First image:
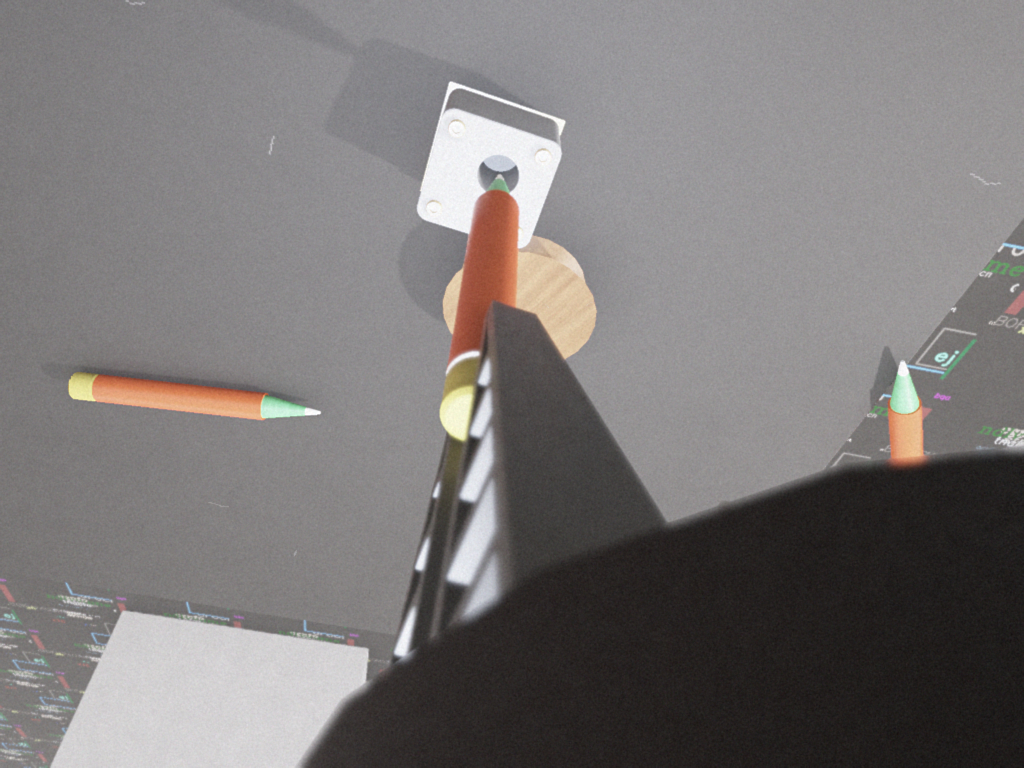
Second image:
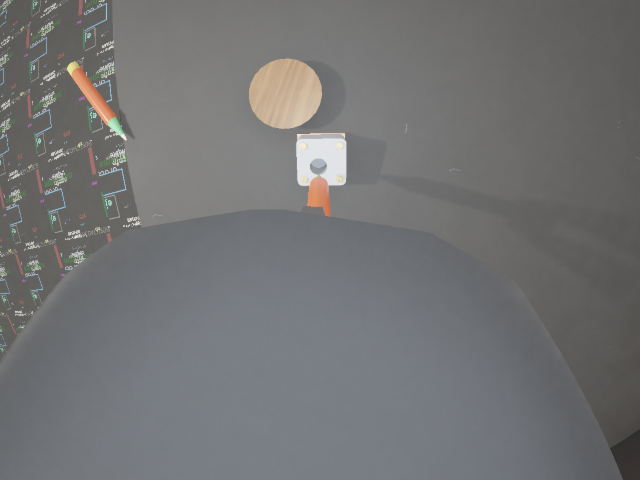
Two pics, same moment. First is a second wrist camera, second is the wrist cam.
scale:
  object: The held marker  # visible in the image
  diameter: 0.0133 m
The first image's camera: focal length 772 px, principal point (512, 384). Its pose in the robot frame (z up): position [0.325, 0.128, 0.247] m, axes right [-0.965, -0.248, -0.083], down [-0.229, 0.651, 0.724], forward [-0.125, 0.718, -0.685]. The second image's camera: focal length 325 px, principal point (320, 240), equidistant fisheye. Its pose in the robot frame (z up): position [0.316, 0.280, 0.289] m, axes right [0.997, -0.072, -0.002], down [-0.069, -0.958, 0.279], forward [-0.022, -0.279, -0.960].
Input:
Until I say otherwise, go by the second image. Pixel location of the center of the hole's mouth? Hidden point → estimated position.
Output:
(318, 166)
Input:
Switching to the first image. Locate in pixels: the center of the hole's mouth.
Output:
(498, 175)
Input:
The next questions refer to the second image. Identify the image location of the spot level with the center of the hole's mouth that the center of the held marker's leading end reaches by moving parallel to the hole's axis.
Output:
(318, 171)
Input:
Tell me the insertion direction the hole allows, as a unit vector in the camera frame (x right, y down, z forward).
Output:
[0.00, -0.46, 0.89]
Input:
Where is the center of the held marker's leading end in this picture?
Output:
(318, 175)
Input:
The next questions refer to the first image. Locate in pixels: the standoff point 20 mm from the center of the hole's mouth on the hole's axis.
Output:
(495, 199)
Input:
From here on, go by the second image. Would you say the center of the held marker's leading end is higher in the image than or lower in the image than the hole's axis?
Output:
Lower
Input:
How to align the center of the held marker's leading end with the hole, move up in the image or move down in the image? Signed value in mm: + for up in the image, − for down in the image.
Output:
4.0
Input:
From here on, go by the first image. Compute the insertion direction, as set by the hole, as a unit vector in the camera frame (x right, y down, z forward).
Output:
[0.02, -0.59, 0.81]
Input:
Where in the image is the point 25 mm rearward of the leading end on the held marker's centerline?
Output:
(496, 208)
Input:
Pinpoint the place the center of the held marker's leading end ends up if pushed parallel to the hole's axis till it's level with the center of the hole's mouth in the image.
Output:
(501, 163)
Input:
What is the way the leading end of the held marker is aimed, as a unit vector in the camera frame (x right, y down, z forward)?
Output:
[0.02, -0.59, 0.81]
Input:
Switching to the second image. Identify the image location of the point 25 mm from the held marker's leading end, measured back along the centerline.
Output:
(318, 184)
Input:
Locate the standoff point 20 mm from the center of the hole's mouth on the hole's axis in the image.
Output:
(318, 173)
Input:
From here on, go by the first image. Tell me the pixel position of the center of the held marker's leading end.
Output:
(499, 176)
